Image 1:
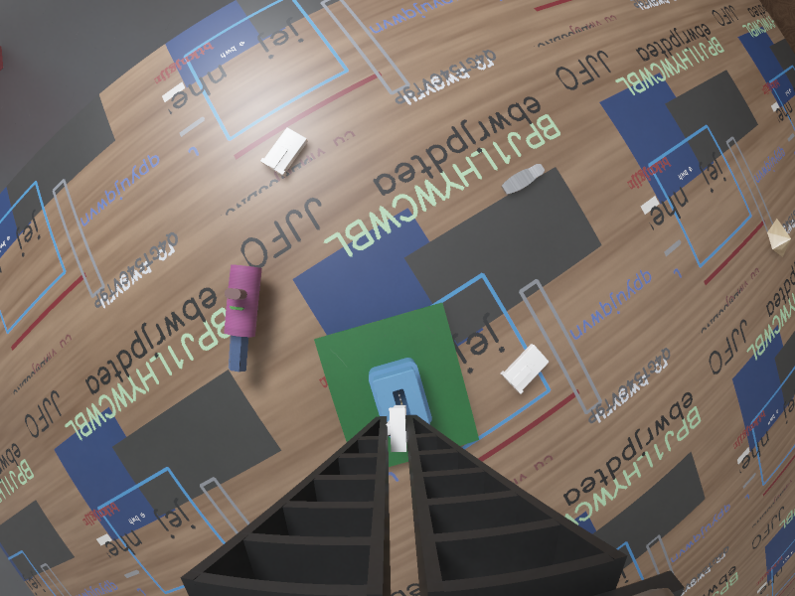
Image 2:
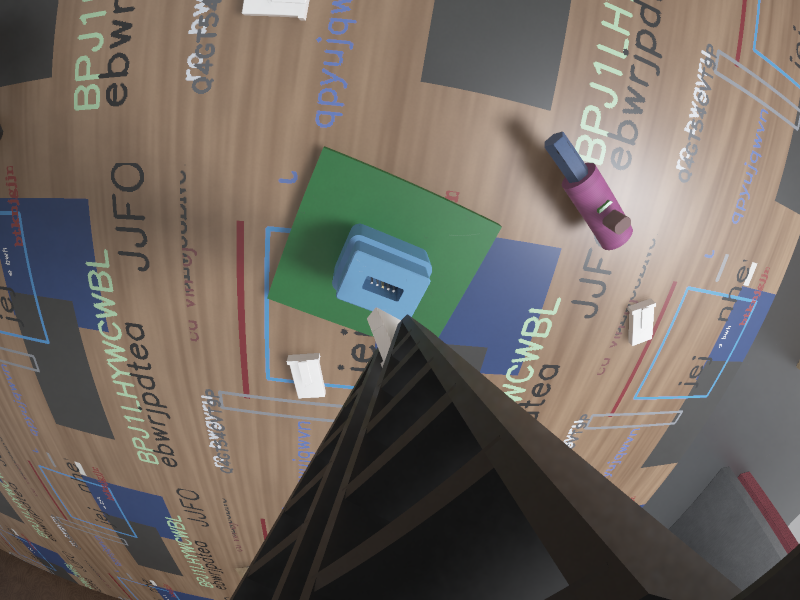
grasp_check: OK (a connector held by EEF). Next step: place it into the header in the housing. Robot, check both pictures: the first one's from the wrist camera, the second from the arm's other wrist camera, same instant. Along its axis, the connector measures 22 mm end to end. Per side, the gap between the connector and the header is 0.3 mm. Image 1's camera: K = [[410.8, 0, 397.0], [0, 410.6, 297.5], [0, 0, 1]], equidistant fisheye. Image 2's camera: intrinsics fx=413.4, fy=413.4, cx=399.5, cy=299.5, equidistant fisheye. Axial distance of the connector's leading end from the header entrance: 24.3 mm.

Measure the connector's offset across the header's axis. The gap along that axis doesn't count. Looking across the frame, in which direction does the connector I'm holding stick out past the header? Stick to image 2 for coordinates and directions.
To the right.

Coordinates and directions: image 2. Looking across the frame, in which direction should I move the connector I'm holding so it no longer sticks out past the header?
To the left.

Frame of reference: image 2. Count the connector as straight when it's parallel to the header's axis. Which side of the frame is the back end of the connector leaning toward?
Right

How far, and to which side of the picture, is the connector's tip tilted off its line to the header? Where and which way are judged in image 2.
11° to the left

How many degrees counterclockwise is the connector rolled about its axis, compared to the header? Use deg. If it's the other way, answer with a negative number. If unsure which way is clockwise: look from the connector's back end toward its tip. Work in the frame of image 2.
-14
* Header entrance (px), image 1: (401, 404)
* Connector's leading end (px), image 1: (400, 422)
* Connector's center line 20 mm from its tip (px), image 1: (398, 429)
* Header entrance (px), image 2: (382, 289)
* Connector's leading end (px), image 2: (389, 322)
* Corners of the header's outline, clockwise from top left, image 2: (367, 275), (404, 289), (398, 302), (361, 288)
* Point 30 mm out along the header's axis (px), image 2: (386, 338)
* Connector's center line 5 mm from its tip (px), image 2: (393, 332)
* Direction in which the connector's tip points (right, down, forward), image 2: [-0.27, -0.49, 0.83]
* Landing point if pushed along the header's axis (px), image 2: (385, 284)
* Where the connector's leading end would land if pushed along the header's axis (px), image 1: (397, 405)

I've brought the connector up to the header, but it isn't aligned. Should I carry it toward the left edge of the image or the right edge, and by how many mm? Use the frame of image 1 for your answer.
The right edge, 2.0 mm

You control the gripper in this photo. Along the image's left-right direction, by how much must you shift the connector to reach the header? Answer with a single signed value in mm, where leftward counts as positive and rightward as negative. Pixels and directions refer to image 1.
-2.0 mm

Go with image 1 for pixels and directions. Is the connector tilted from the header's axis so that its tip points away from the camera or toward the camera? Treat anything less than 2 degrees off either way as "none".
Away

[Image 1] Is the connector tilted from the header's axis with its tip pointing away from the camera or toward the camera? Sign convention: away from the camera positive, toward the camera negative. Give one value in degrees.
+11
